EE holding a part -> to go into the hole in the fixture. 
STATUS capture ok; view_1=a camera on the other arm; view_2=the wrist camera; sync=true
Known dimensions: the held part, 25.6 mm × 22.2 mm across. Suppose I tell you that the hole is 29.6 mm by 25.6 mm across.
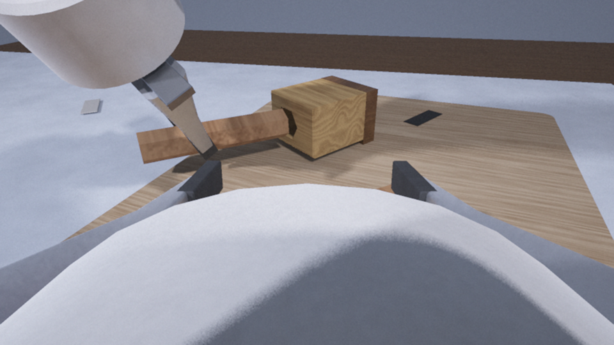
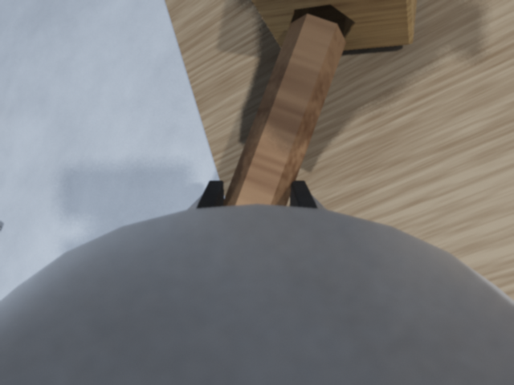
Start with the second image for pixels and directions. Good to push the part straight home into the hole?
No. Swing the part's back end 11.9° right and 3.3° to the near side, pivoting on its leading end. Turn it 23.9° counterclockwise, as seen from its back end. Then slide it straight in.
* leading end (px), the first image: [283, 122]
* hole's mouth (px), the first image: [286, 122]
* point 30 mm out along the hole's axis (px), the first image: [258, 131]
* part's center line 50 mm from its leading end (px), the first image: [228, 132]
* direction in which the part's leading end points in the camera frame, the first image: [0.89, -0.22, 0.39]
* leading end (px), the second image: [318, 32]
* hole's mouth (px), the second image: [319, 26]
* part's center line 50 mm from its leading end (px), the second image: [278, 138]
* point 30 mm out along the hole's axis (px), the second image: [311, 90]
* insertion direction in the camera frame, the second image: [0.15, -0.98, 0.15]
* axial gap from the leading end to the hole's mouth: 3.7 mm
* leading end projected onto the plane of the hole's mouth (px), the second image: [319, 25]
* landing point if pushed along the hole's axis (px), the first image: [286, 121]
